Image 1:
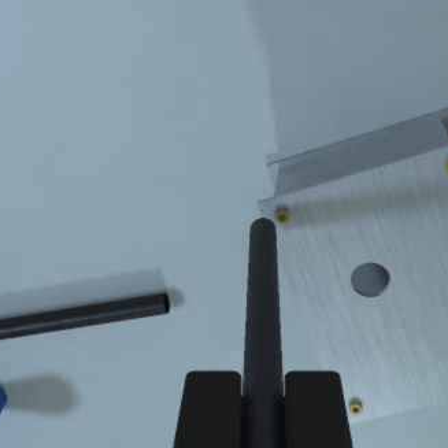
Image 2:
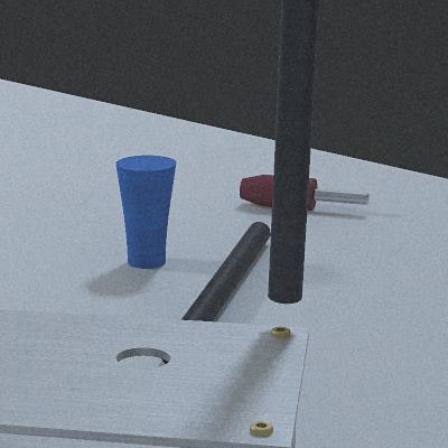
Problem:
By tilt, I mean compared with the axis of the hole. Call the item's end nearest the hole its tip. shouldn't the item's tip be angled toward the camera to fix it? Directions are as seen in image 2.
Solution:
yes

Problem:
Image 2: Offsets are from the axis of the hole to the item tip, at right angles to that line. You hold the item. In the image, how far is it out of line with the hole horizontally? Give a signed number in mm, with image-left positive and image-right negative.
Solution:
-28.7 mm

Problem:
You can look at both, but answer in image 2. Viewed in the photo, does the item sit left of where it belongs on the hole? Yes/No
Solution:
No

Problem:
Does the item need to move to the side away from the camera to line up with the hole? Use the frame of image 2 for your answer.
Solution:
No

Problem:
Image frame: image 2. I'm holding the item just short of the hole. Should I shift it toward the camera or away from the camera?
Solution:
I should shift it toward the camera.
